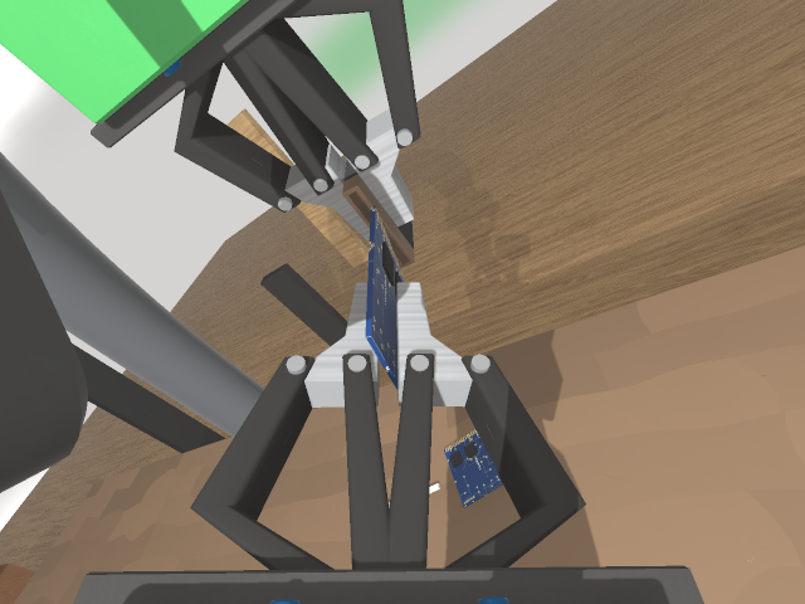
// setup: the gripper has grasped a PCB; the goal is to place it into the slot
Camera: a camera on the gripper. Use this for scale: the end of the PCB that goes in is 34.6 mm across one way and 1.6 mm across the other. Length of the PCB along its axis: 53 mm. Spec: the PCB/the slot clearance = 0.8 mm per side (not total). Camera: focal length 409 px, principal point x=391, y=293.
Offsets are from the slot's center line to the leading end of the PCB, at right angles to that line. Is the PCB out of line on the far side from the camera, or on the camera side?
On the far side from the camera, 5.6 mm.

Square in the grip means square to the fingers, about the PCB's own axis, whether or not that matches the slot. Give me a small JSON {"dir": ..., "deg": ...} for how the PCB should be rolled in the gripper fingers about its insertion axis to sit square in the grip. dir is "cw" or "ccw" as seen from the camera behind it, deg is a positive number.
{"dir": "cw", "deg": 17}

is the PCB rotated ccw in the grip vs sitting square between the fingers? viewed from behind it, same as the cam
yes

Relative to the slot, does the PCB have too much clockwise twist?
Yes.

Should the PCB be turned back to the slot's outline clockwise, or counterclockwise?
counterclockwise

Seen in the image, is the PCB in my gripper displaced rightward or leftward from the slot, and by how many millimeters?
Rightward, 2.6 mm

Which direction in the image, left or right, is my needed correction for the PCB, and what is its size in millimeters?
Left, 2.6 mm
